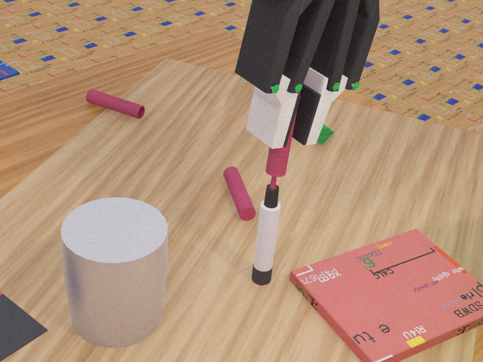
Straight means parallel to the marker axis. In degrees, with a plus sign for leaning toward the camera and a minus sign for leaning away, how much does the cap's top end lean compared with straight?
-8°
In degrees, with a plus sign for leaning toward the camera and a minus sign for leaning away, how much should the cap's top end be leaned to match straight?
+8°
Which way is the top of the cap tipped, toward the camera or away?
away
